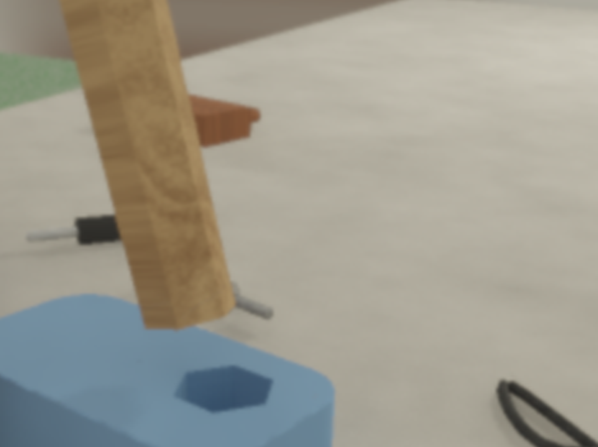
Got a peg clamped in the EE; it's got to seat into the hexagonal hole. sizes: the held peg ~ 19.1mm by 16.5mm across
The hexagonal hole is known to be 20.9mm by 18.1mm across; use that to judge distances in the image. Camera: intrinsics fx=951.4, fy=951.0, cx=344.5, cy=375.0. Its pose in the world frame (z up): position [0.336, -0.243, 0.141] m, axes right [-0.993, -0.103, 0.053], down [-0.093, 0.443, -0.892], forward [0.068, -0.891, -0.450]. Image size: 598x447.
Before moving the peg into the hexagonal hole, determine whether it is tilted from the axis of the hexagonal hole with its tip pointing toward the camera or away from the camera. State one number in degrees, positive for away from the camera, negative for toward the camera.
-10.2
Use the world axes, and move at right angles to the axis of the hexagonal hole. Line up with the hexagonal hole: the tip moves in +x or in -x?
-x
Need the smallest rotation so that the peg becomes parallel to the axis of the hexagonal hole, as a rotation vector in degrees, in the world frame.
[-7, -14, 0]
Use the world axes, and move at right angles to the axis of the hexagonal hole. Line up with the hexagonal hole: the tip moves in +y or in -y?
+y
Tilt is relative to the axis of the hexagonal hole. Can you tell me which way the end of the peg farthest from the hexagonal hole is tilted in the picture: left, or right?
Left
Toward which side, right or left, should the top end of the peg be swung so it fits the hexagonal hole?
right
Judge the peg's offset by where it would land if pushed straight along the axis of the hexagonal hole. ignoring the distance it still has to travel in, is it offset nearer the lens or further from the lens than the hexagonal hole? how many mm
further from the lens, 9.0 mm
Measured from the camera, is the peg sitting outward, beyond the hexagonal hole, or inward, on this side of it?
Outward
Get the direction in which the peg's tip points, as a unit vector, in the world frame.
[-0.25, 0.12, -0.96]
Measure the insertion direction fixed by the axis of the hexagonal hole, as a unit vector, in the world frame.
[0.00, 0.00, -1.00]
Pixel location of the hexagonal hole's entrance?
(224, 387)
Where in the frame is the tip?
(191, 316)
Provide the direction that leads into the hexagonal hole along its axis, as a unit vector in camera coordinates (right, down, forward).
[-0.05, 0.89, 0.45]
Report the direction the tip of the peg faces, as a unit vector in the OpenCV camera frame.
[0.18, 0.93, 0.31]
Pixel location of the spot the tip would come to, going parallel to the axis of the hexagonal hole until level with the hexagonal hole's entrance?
(192, 368)
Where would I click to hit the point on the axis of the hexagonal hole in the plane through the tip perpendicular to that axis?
(224, 334)
